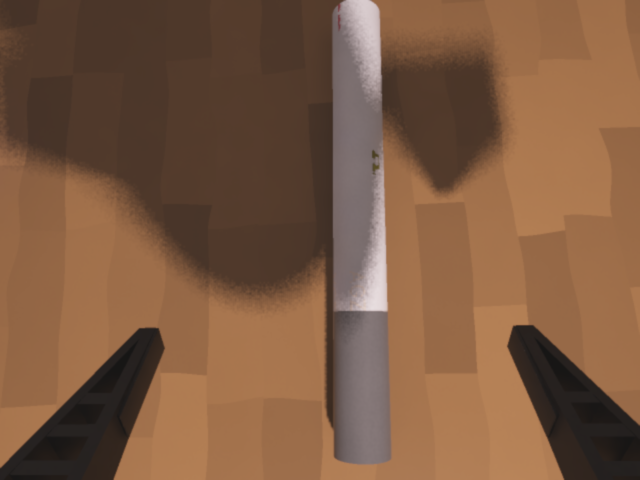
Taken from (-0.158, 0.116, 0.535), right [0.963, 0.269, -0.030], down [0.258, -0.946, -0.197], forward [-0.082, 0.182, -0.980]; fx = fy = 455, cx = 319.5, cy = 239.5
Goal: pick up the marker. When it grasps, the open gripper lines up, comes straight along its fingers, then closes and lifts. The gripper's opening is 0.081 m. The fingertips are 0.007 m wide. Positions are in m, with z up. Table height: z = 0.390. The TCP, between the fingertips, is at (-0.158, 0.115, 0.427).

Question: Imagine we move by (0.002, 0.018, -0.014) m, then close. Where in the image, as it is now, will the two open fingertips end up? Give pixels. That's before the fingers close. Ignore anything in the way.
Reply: (209, 275) and (510, 272)

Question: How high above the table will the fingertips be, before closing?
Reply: 0.023 m

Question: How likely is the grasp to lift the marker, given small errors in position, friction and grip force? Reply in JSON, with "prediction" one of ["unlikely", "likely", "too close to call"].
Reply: {"prediction": "unlikely"}

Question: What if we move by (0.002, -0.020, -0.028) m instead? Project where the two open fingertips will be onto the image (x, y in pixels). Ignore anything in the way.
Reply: (182, 406) and (467, 405)

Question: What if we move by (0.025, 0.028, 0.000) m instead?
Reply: (298, 254) and (639, 249)

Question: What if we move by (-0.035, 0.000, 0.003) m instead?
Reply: (16, 296) and (362, 293)

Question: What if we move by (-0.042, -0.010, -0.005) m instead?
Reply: (0, 332) and (323, 330)

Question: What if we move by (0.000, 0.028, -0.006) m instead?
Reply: (206, 232) and (522, 228)
